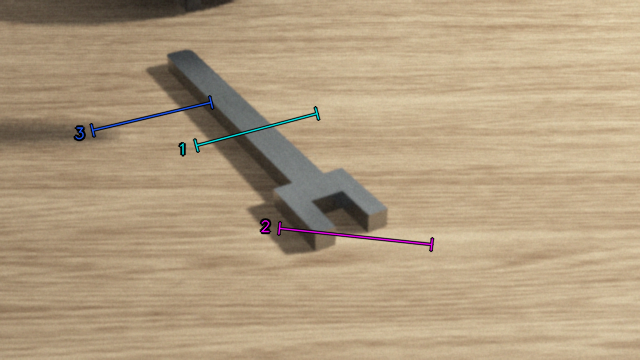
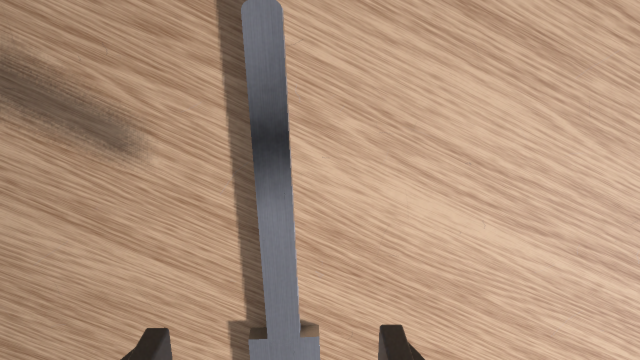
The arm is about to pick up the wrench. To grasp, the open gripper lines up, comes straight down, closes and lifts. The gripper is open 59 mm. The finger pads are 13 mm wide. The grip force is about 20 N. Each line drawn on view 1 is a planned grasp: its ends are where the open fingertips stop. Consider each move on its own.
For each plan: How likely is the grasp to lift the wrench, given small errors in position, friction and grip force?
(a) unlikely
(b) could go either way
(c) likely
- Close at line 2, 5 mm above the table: a
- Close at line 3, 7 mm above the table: a
